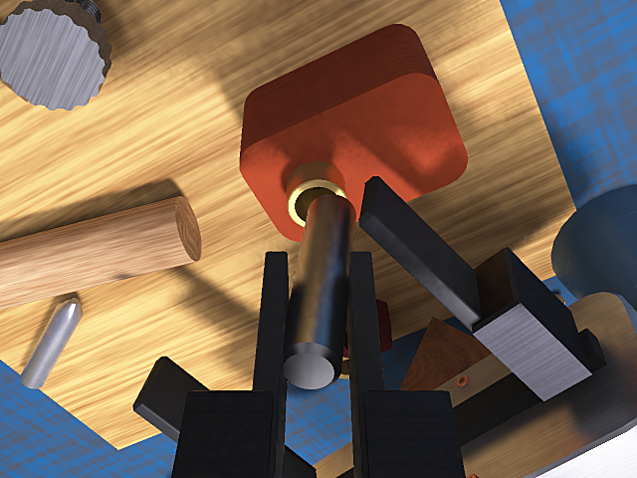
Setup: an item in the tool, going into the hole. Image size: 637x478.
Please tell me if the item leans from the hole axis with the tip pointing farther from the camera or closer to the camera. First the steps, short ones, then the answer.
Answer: If it were straight, the item would be seen about 36° from end-on
It's seen about 33° from end-on
Its back end leans 36 - 33 = 3° closer to the camera, so its tip points farther from the camera
=> Farther

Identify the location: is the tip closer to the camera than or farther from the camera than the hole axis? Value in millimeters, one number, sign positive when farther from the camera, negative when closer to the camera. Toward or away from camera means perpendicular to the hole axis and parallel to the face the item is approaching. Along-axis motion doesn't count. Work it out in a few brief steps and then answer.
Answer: Tip at x=332, y=211, hole at x=317, y=206
Gap along the axis ≈ 11.2 mm
Pushed straight in, it lands at x=329, y=189
Its miss has a component of 15.4 px closer to the camera
Scale that way ≈ 2.8 px/mm
Offset = 15.4 / 2.8 = 5.5 mm
=> -5.5

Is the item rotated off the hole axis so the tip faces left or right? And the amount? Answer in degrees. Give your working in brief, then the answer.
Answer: Tip at x=332, y=211
50 mm back along its center line: x=313, y=336
If it were straight, that would be at x=347, y=346
The difference has a component of 32.3 px left
At about 4.6 px/mm, that's 32.3 / 4.6 = 7.0 mm
Its back end leans asin(7.0 / 50) = 8° that way, so its tip points right
=> Right, 8 degrees
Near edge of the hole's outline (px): x=315, y=187
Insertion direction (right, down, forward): [-0.05, -0.62, 0.78]
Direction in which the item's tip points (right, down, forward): [0.10, -0.57, 0.81]
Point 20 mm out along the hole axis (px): x=320, y=248
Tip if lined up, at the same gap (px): x=319, y=229
